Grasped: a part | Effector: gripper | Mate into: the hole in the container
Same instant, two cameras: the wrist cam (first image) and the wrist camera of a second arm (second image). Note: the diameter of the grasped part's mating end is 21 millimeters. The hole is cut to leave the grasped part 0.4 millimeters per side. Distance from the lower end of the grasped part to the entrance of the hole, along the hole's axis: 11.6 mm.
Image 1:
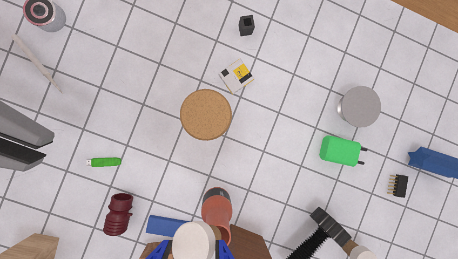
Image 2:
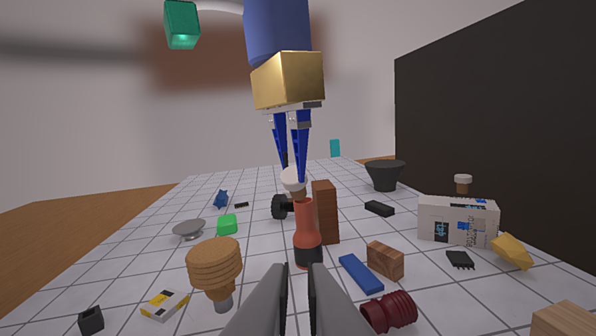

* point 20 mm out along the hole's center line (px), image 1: x=218, y=252
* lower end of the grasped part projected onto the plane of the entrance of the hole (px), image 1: x=211, y=229
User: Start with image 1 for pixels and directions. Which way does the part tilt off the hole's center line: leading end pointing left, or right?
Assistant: right
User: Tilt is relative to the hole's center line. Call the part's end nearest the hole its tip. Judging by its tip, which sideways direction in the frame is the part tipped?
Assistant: Right
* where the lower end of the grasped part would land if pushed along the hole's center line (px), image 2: x=300, y=203
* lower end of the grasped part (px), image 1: x=211, y=237
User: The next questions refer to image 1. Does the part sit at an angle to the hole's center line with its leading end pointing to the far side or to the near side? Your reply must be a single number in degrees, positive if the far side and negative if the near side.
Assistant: 23
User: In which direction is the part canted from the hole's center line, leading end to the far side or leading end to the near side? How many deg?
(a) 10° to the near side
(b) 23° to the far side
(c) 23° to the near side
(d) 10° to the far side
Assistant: b
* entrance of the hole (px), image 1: x=217, y=237
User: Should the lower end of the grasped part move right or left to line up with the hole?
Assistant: right
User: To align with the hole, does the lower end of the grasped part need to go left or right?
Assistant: right
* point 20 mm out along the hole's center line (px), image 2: x=301, y=184
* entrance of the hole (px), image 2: x=302, y=200
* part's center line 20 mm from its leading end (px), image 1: x=199, y=241
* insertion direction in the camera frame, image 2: [0.10, 0.97, 0.22]
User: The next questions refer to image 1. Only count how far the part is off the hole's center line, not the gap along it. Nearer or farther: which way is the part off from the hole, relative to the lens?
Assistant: Nearer
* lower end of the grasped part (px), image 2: x=299, y=194
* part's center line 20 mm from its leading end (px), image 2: x=295, y=183
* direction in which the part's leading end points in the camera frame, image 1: [0.34, 0.34, 0.88]
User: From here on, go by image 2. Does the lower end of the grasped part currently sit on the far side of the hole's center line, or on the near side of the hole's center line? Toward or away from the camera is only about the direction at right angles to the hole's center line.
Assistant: near side
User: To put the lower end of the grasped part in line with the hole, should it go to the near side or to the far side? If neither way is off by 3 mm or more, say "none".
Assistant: far side
